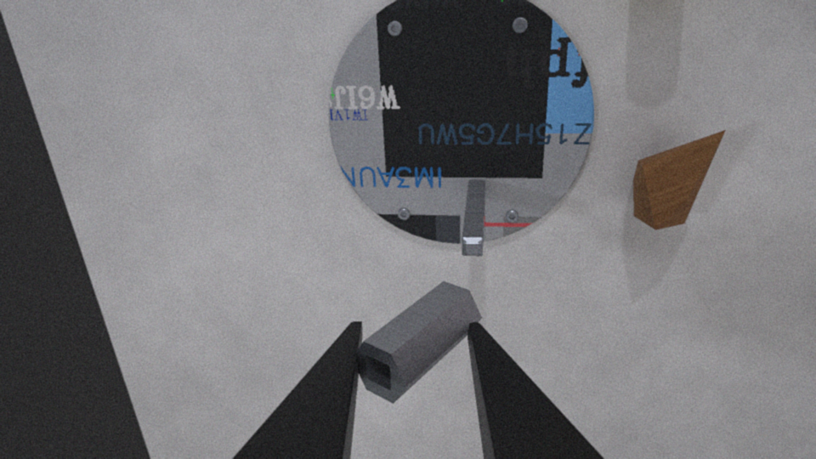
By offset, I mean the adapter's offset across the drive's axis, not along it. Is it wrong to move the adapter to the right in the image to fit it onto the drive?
No
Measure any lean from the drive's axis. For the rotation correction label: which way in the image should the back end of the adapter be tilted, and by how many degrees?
Right, 29°
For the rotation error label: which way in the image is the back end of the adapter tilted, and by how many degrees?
Left, 29°
